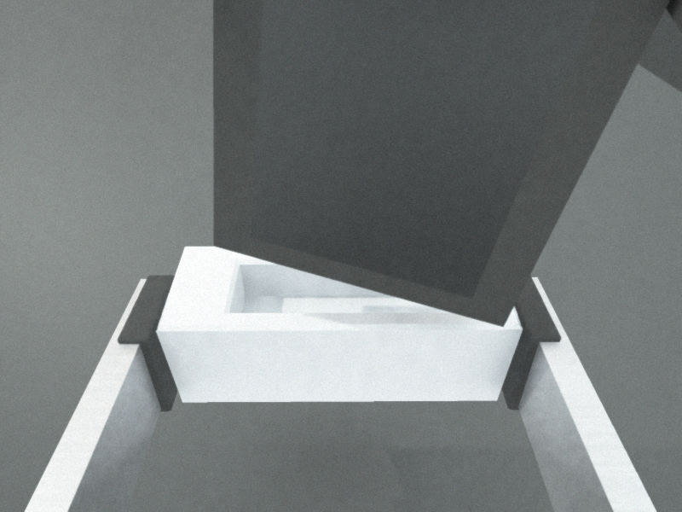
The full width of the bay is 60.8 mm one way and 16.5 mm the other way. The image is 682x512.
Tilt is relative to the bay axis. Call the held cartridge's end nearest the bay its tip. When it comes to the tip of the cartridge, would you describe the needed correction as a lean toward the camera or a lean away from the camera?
Away
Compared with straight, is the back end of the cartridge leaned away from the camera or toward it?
Away from the camera
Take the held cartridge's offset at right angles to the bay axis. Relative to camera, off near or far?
Near
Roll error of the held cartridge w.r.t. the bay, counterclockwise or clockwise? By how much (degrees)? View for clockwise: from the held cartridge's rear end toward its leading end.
14° clockwise
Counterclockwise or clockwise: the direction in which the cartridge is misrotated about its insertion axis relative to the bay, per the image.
clockwise
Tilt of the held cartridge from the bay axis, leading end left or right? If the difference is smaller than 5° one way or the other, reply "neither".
left
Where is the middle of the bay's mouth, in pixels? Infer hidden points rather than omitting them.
(360, 284)
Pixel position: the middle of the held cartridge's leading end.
(362, 263)
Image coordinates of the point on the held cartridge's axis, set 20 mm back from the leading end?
(381, 181)
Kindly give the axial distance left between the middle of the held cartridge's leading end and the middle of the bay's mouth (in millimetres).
14
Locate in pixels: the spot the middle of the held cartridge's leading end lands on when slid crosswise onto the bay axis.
(362, 240)
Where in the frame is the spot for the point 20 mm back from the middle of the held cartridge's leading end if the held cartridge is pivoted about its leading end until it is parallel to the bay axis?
(365, 183)
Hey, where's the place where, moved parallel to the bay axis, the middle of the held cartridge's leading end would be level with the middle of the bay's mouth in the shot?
(360, 307)
